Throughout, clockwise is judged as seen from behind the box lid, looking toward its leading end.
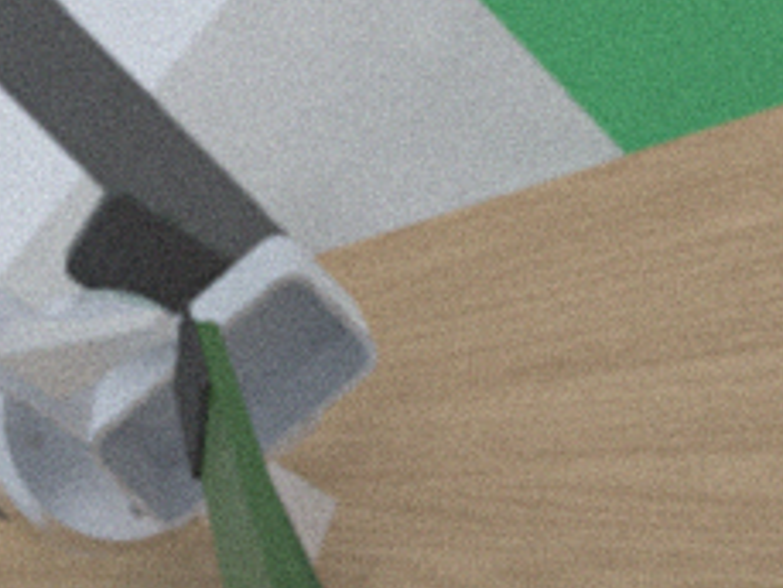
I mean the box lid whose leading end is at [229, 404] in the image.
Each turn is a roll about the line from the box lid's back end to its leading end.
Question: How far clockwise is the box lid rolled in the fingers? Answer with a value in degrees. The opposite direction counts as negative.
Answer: -13.4
